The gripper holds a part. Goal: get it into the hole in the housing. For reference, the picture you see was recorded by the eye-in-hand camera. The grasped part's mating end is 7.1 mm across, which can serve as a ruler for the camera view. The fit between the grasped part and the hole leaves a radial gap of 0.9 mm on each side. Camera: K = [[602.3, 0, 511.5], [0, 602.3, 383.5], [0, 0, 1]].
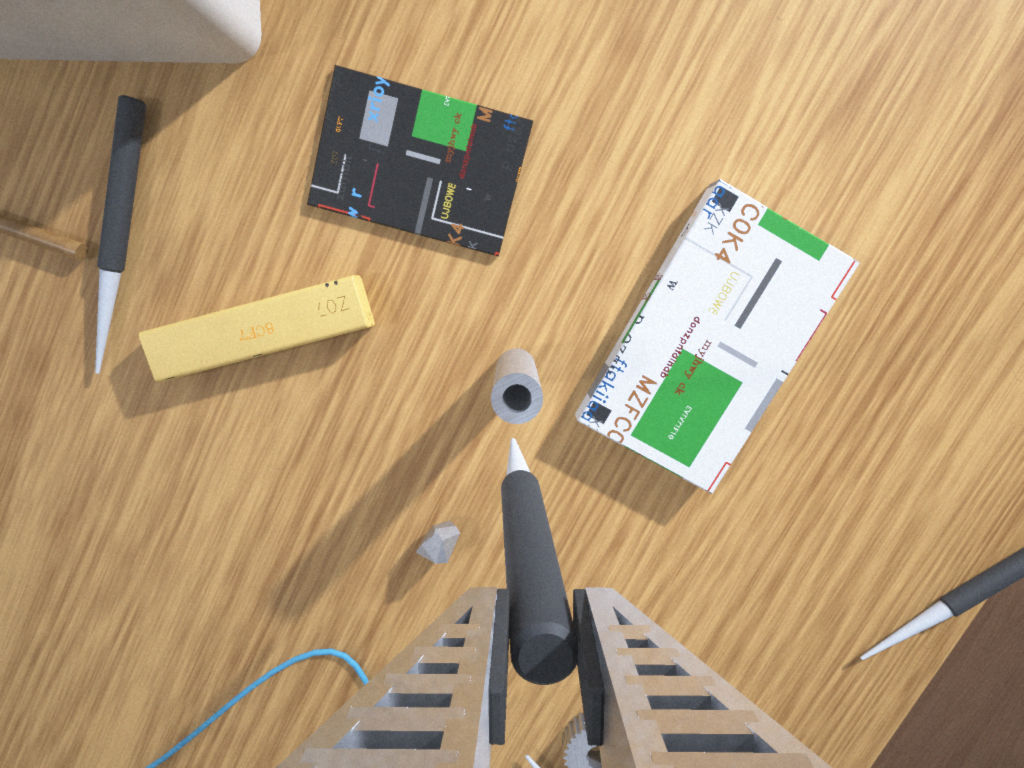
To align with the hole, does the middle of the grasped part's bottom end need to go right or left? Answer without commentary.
Right
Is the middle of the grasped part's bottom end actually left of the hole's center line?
Yes
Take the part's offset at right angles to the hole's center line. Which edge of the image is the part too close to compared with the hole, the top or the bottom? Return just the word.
bottom
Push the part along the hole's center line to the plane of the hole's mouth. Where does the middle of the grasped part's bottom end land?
x=513, y=438
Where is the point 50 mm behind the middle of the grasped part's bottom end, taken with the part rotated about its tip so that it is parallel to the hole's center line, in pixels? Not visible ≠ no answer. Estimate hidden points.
x=513, y=500
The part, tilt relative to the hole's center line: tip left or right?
Left
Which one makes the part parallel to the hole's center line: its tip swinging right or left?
Right
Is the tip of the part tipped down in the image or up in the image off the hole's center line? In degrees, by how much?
0 deg
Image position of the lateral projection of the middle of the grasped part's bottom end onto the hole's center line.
x=517, y=400
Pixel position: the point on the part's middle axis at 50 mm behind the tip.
x=522, y=500
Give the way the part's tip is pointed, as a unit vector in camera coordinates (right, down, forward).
[-0.04, -0.17, 0.98]
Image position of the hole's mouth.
x=517, y=398
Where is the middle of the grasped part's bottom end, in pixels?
x=513, y=440
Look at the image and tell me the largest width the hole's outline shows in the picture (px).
29 px
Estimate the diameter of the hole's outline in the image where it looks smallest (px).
29 px
